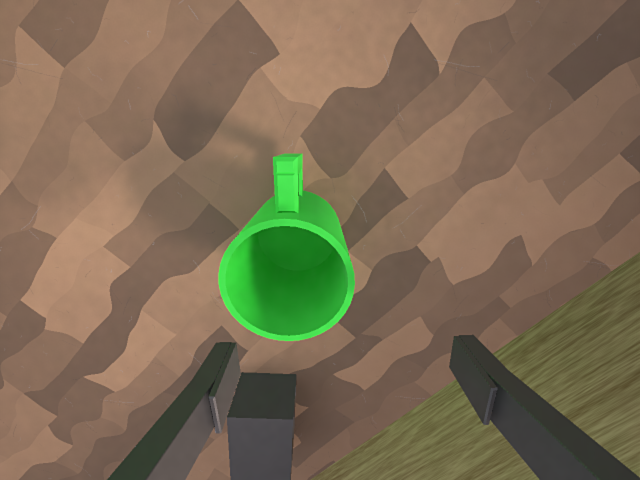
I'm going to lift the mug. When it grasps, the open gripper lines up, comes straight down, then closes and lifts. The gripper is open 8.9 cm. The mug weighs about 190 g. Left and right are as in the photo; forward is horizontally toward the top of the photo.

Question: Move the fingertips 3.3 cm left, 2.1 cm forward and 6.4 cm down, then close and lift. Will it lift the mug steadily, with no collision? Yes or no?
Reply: Yes

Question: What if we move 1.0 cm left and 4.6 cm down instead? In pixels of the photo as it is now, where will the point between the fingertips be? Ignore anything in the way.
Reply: (319, 297)

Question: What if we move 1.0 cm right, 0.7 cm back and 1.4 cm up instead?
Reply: (374, 394)

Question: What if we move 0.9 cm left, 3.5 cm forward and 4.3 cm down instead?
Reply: (320, 242)

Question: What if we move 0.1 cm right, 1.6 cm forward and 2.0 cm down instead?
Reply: (343, 296)
